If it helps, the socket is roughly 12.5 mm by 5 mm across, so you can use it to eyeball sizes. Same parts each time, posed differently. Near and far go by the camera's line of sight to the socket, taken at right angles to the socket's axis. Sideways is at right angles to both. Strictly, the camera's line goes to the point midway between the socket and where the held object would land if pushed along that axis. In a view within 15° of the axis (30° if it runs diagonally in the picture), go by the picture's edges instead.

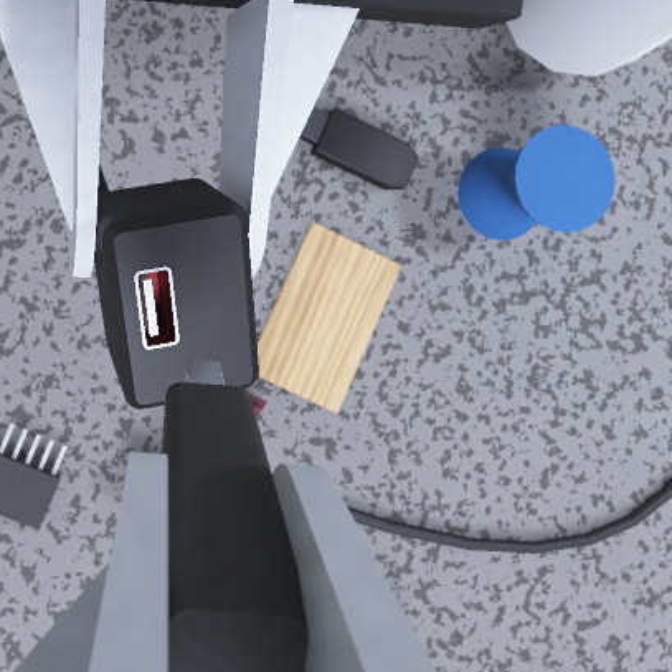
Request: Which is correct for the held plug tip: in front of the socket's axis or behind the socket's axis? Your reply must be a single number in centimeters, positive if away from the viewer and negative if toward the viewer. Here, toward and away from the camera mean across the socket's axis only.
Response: +0.45

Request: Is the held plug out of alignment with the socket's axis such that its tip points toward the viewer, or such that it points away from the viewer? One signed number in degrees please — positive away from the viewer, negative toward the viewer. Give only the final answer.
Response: +10

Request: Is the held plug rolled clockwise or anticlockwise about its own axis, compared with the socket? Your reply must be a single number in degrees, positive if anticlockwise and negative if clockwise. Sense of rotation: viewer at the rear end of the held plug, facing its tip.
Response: -11

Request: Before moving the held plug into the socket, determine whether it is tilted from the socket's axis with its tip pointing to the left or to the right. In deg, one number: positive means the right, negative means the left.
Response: +9

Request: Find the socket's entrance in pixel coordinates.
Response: (157, 308)

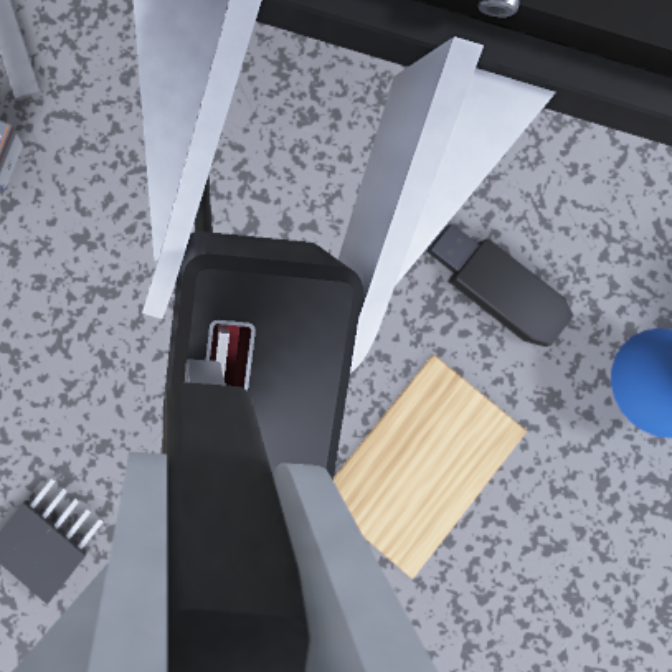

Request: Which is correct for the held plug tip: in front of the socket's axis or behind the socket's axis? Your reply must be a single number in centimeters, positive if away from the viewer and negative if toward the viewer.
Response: +0.33

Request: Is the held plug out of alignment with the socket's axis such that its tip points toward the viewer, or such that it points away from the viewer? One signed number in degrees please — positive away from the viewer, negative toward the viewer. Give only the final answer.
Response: -2

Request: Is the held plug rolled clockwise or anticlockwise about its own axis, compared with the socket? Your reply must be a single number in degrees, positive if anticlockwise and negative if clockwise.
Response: +1

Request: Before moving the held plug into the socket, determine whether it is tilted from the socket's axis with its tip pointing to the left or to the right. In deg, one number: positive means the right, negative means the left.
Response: +1

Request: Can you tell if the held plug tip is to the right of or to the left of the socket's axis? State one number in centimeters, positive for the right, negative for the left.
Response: -0.44

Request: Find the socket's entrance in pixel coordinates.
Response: (227, 370)

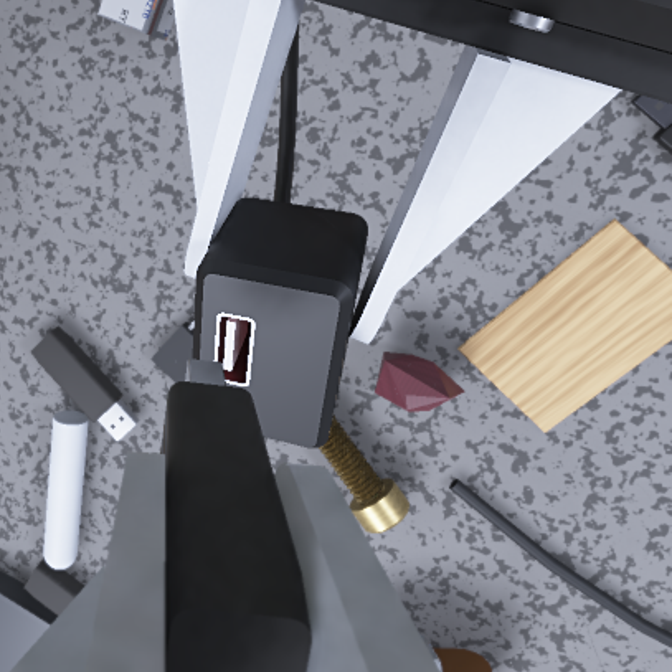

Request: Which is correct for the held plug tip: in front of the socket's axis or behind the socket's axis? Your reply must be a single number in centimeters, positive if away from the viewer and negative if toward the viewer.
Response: -0.59

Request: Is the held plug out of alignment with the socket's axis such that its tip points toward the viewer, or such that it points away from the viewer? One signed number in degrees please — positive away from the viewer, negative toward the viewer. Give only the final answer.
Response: +23

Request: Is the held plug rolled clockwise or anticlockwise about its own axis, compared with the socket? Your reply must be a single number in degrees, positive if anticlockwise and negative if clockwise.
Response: -3

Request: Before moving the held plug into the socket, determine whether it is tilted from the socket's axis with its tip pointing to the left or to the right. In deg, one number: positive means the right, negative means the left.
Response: -11

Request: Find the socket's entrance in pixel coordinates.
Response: (233, 350)

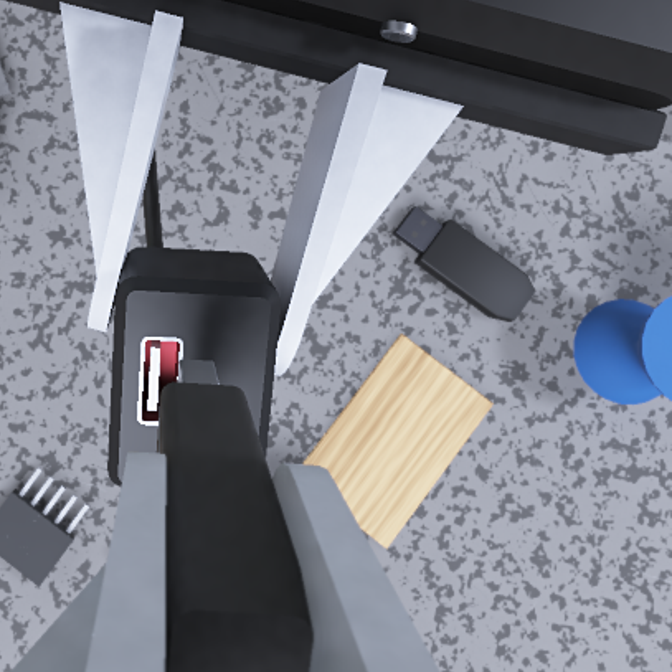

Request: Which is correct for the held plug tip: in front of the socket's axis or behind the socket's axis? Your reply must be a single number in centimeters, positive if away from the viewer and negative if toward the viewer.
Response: -0.04

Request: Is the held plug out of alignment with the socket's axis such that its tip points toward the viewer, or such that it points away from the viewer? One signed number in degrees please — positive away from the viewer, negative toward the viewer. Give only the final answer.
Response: 0

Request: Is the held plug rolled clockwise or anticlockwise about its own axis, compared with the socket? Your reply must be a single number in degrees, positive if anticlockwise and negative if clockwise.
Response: -1

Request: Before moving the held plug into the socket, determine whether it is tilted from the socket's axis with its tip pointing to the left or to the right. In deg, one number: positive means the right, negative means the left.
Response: -1

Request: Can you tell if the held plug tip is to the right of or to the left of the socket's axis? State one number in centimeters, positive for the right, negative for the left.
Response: +0.44

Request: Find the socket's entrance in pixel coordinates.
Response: (160, 381)

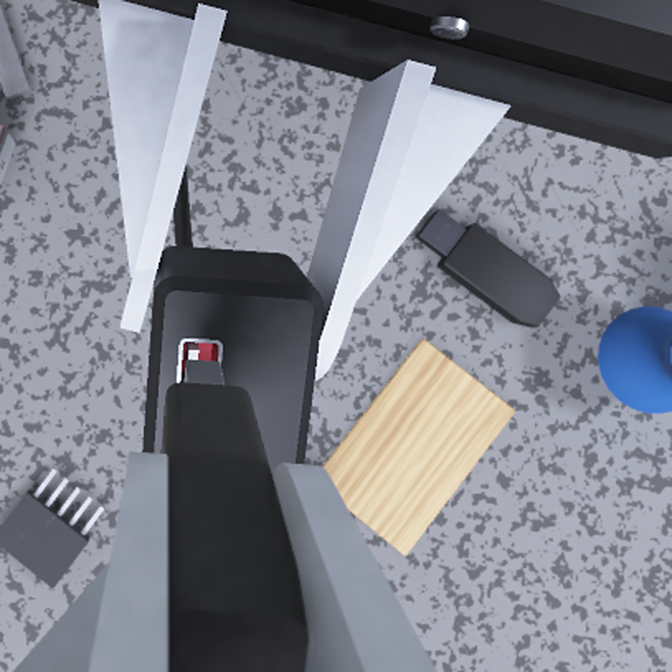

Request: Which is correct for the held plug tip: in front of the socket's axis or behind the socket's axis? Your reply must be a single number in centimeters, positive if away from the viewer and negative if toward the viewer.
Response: 0.00

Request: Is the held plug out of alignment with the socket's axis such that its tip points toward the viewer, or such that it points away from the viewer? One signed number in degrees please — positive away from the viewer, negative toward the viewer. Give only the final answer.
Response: 0

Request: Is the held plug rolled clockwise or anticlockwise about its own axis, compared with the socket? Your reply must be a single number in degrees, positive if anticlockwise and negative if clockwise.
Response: 0

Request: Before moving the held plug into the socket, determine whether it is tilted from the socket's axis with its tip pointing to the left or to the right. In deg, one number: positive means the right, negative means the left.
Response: 0

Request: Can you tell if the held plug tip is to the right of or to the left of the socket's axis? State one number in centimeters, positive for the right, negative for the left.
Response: 0.00

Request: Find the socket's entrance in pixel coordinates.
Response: (197, 384)
